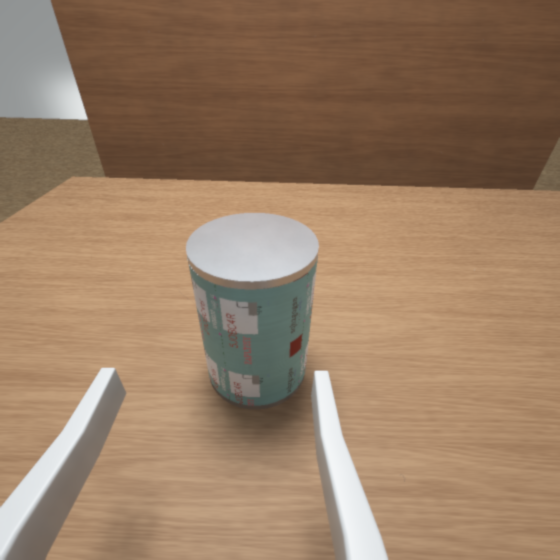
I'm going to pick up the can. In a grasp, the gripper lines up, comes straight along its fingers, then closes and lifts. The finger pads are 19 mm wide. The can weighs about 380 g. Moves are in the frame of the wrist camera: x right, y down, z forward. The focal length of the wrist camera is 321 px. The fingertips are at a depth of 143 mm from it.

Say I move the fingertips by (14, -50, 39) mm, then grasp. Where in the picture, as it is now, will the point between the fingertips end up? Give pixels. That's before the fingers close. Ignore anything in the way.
(255, 273)

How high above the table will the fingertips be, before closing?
95 mm

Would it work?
Yes.

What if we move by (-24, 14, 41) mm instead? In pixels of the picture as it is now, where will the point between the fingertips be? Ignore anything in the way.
(189, 384)

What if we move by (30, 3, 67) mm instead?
(283, 354)

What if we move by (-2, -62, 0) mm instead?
(213, 244)

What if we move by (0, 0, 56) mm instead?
(234, 353)

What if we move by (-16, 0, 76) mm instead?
(215, 347)

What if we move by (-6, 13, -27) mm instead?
(185, 443)

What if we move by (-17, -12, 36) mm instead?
(200, 339)
